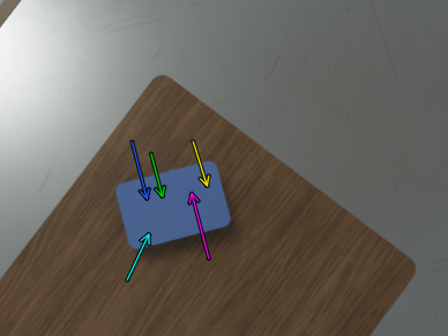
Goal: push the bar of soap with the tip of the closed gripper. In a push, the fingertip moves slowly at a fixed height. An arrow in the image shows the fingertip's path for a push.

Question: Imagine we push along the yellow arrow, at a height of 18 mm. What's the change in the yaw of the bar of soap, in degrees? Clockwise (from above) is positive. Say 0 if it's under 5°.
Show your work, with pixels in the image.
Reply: The push goes from (193, 141) to (207, 185).
In the image, it goes mostly down.
The center of mass is at (171, 205).
The push's line passes right of the center of mass.
Pushing down, right of the center of mass, turns it clockwise.
Answer: 23
